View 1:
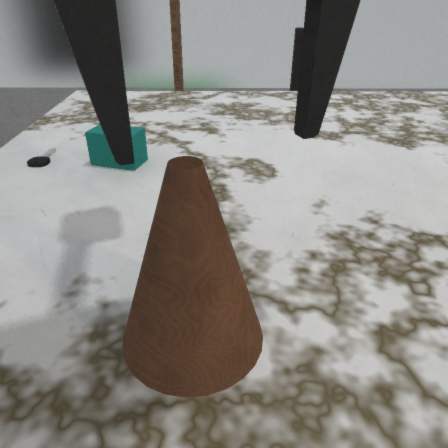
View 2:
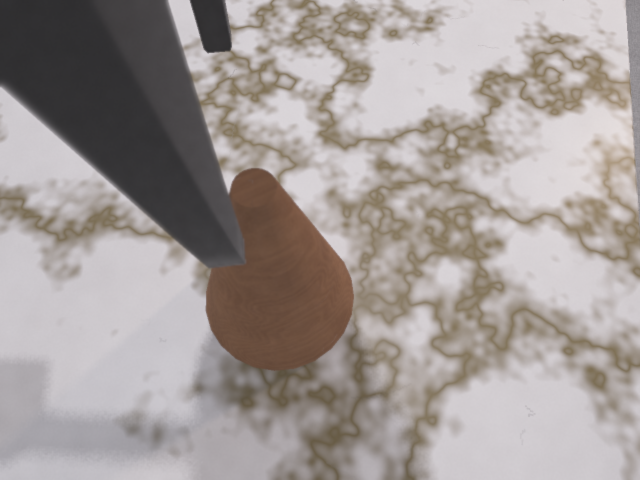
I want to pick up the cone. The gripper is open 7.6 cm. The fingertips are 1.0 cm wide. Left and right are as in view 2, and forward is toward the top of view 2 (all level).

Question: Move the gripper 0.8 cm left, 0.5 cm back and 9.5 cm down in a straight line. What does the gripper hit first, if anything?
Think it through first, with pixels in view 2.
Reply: Path of the gripper's tip: (222, 137) to (241, 270)
Height above the table: 9.7 cm to 0.1 cm
After 5.5 cm, a finger hits the cone at (250, 314).
Answer: The cone
